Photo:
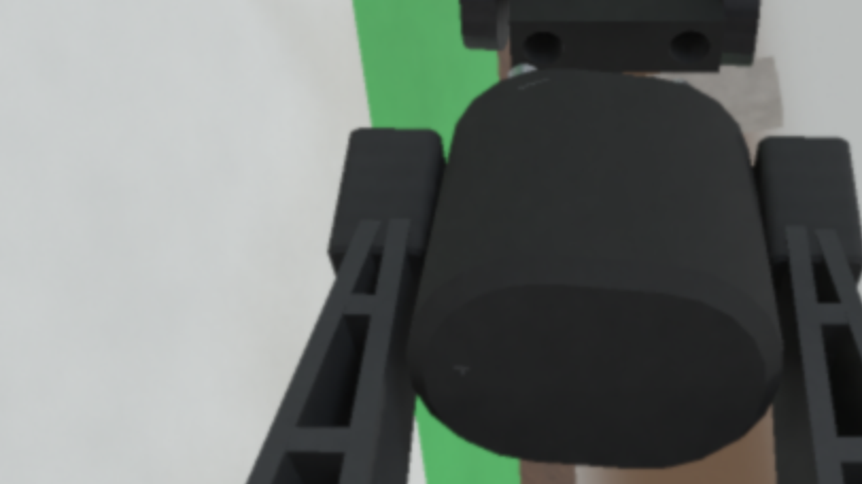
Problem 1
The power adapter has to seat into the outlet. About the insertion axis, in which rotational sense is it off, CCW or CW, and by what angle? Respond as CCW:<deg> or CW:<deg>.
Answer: CW:5
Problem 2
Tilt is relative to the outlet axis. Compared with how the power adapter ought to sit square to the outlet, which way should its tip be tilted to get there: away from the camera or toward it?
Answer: Toward it
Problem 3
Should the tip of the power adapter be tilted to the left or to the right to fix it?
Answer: The tip should be tilted to the left.
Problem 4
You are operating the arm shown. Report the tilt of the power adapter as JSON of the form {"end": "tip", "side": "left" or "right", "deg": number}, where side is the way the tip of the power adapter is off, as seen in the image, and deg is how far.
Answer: {"end": "tip", "side": "right", "deg": 2}
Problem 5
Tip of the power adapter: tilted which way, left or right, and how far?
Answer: 2° to the right
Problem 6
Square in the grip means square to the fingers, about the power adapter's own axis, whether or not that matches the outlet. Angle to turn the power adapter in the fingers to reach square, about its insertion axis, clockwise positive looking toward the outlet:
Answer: -5°
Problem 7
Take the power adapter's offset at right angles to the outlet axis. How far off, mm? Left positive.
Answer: 2.2 mm
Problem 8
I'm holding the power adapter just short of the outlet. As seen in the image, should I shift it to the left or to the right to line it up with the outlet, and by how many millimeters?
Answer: To the right, 2.2 mm
